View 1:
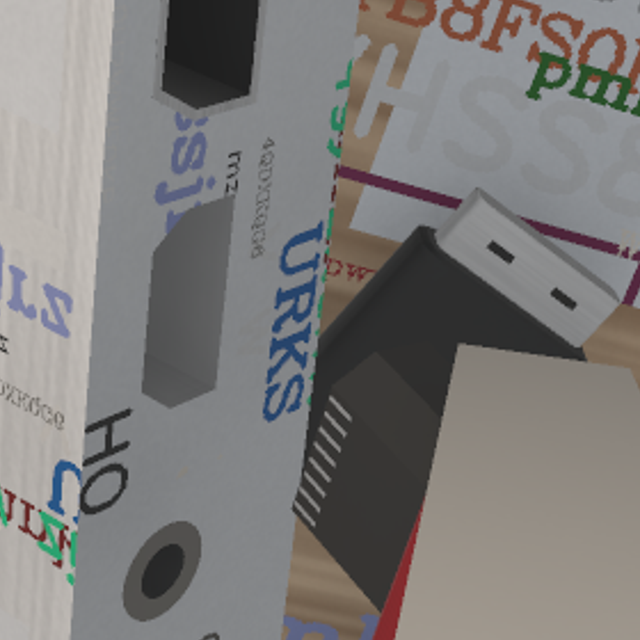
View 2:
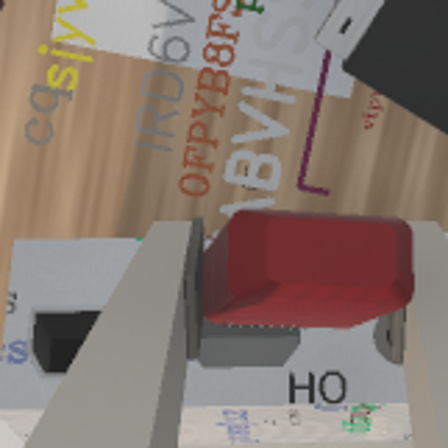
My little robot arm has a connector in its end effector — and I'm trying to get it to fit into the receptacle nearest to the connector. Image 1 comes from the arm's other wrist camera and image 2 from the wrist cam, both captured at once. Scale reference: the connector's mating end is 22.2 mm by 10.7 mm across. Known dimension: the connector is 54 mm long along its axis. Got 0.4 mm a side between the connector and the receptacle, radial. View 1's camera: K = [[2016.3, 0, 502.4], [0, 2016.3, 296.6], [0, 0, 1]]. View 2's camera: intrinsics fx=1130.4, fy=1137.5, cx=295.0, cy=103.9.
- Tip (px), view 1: (353,437)
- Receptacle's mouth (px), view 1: (186,308)
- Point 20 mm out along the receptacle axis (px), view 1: (334,382)
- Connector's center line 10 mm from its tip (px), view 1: (411,501)
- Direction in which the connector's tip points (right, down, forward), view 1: [-0.60, -0.58, 0.55]
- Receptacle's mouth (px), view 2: (243,339)
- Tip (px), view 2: (265,297)
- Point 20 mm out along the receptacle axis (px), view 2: (238,305)
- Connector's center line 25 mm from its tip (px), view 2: (291,279)
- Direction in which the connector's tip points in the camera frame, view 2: [-0.20, 0.28, 0.94]
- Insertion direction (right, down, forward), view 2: [0.00, 0.49, 0.87]
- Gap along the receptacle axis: 22.9 mm
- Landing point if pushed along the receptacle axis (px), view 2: (268,337)
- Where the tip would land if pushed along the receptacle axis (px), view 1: (185,350)
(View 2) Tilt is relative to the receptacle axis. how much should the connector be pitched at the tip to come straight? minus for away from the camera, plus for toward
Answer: +14°
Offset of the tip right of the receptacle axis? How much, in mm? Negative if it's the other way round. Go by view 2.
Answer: 5.0
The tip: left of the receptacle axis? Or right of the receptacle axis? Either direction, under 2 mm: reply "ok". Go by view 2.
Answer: Right
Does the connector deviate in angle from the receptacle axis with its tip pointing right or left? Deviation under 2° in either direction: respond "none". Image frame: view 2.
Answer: Left
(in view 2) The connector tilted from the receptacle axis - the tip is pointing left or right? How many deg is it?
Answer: Left, 10°
